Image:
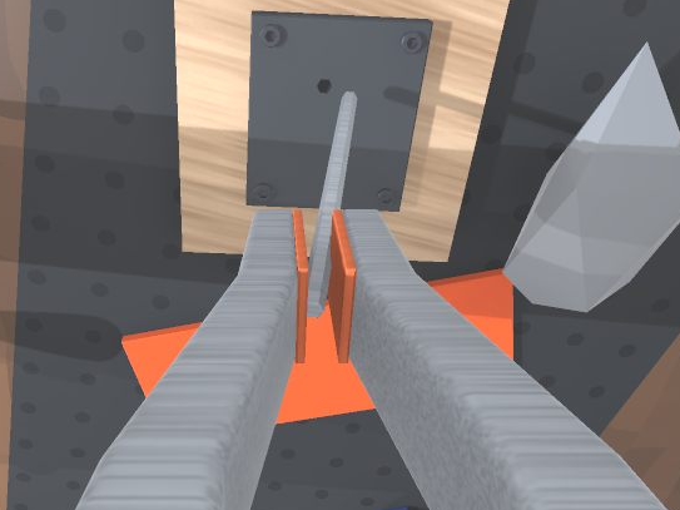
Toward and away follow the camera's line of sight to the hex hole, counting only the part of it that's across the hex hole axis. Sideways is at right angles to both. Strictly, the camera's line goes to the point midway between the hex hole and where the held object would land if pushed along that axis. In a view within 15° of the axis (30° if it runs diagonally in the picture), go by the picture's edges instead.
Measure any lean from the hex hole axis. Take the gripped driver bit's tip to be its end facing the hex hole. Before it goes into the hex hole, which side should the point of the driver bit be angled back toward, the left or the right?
It should be angled back toward the left.
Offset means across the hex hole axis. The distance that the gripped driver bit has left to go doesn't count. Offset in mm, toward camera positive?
-2.8 mm
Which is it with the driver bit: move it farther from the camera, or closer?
Move it closer to the camera, 2.8 mm.
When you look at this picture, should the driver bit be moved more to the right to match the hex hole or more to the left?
left
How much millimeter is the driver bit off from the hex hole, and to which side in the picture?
5.2 mm to the right
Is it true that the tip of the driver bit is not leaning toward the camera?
No
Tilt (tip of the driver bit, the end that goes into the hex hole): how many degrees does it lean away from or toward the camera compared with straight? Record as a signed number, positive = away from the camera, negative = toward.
-5°
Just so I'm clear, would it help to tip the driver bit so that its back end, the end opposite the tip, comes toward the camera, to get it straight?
Yes
